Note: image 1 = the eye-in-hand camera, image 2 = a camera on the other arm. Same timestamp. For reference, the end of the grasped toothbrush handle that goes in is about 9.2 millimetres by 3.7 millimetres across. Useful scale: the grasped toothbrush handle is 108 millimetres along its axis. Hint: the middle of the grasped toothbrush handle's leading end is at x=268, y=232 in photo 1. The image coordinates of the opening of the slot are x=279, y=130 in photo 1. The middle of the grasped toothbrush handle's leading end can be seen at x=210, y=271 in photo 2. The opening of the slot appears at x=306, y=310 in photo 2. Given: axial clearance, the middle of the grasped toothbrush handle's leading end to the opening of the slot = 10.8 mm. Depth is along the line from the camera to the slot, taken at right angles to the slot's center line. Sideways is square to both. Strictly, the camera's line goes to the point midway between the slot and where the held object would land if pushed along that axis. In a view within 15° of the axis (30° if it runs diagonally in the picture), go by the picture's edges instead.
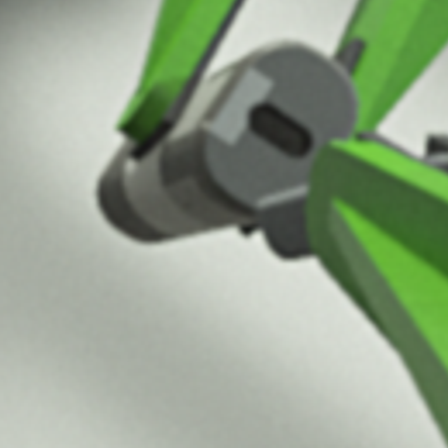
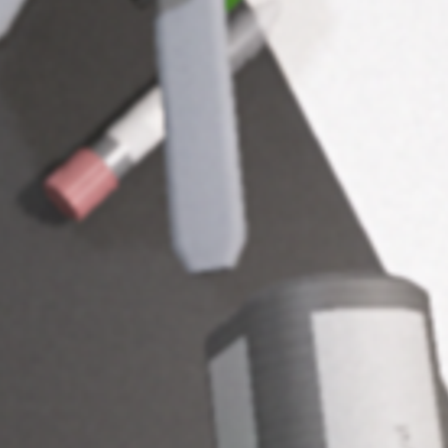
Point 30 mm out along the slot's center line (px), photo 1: x=361, y=97
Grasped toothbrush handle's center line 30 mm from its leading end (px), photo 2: x=193, y=62
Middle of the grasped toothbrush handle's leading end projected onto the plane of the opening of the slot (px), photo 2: x=218, y=351
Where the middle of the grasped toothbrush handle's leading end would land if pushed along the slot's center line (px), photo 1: x=243, y=237
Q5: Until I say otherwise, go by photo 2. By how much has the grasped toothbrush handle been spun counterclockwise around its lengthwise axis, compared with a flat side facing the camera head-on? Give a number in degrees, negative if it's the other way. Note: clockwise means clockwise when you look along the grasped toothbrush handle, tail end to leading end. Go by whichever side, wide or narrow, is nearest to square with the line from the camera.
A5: -12
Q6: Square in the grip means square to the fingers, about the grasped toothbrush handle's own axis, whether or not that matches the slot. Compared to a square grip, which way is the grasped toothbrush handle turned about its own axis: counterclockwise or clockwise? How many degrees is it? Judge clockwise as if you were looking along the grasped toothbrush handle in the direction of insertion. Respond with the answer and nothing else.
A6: Counterclockwise, 23 deg
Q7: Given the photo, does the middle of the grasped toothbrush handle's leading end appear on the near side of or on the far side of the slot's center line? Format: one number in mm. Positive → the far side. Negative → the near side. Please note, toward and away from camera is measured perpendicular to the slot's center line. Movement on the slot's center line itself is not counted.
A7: 14
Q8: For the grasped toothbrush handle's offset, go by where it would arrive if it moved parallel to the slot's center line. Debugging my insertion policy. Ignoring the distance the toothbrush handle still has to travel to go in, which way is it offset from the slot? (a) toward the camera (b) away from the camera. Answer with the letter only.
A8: b
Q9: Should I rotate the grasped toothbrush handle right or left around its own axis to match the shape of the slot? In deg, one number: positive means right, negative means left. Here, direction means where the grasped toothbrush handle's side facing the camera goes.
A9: 33
